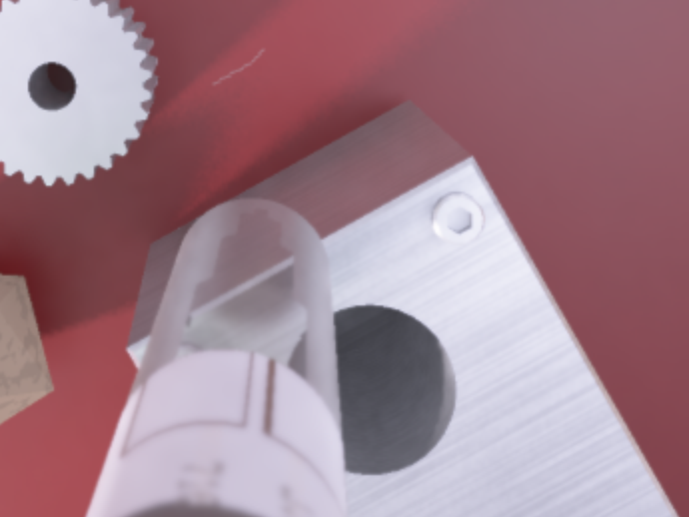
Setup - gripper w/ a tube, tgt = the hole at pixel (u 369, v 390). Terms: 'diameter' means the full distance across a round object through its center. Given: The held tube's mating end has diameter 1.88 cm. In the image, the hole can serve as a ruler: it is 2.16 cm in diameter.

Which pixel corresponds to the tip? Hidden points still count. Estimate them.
(253, 271)
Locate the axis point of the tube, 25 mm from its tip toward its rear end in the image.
(243, 344)
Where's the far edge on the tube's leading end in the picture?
(268, 337)
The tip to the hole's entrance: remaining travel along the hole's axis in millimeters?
4 mm
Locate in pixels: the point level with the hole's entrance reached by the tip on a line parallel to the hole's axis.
(252, 262)
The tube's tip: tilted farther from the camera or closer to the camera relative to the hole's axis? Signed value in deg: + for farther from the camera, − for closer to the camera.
-1
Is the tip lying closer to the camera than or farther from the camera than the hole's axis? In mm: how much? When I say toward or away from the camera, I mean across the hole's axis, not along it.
19 mm closer
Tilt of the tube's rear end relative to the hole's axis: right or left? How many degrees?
4 degrees left
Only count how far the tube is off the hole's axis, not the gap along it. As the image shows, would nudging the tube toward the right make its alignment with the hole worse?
No
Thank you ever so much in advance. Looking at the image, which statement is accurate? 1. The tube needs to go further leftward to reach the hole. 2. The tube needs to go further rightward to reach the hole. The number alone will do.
2
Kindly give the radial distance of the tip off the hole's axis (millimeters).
22
